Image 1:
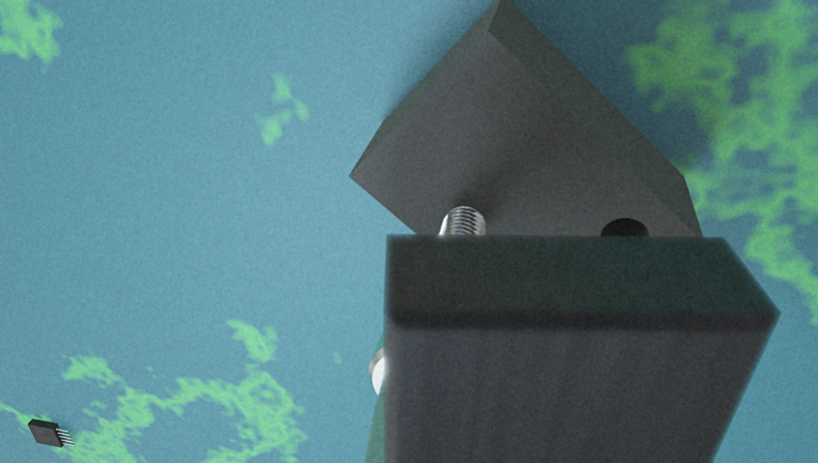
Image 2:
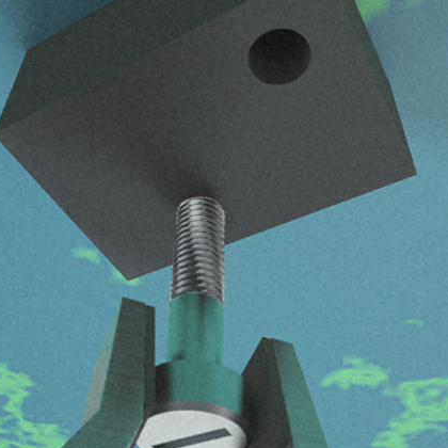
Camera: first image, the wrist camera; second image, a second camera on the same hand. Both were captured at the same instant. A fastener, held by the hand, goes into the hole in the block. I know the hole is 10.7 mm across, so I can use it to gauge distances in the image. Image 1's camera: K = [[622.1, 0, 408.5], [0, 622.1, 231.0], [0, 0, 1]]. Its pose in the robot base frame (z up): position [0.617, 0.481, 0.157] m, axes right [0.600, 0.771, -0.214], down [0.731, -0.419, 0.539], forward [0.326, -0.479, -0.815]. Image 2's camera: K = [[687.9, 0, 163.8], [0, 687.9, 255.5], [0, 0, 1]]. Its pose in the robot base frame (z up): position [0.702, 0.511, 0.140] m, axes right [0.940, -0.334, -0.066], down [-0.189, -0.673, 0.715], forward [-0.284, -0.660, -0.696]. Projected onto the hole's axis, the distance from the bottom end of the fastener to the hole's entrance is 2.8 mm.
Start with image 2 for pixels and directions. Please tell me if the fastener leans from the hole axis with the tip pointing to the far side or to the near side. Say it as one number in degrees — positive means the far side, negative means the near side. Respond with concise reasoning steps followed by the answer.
Tip at [200, 212]
50 mm back along its center line: [191, 431]
If it were straight, that would be at [191, 431]
The difference has a component of 0.0 px to the far side
At about 3.39 px/mm, that's 0.0 / 3.39 = 0.0 mm
Its tail end leans asin(0.0 / 50) = 0° that way
So: 0

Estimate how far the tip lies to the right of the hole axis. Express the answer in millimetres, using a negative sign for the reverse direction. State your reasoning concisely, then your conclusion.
Tip at [200, 212], hole at [279, 57]
Gap along the axis ≈ 2.8 mm
Pushed straight in, it lands at [201, 203]
Its miss has a component of 79.2 px left
Scale that way ≈ 5.32 px/mm
Offset = 79.2 / 5.32 = 14.9 mm
So: -14.9

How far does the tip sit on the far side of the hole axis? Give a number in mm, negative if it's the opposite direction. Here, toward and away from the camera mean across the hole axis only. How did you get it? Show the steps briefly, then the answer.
Image 2: tip at [200, 212], hole at [279, 57]
Image 1: tip at [465, 223], hole at [624, 237]
Let g be the gap along the axis, d the offset away from image 2's camera, and s the offset to the right in image 2
s ≈ -14.9 mm
In image 2 it looks 28.1 mm out along the axis: 0.5 g + 0.86 d + 0.1 s = 28.1
In image 1 it looks -34.4 mm across the axis (right is positive): -0.99 d + 0.12 s = -34.4
Solving: g = 2.5 mm, d = 32.9 mm
So: 32.9

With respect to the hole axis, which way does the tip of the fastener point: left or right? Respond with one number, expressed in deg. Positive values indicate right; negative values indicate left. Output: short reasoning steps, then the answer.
Tip at [200, 212]
50 mm back along its center line: [191, 431]
If it were straight, that would be at [191, 431]
The difference has a component of 0.0 px right
At about 6.5 px/mm, that's 0.0 / 6.5 = 0.0 mm
Its tail end leans asin(0.0 / 50) = 0° that way
So: 0

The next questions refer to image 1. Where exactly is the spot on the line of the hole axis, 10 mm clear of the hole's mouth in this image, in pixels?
[627, 263]

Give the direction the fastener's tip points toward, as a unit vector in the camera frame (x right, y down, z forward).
[0.21, -0.54, 0.81]

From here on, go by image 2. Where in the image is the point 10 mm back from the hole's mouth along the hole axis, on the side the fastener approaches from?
[282, 89]

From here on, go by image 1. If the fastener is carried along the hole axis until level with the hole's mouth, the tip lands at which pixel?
[467, 216]

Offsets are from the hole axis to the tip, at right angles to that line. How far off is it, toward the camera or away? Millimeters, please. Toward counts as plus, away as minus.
+3.0 mm

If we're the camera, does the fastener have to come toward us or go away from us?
away from us
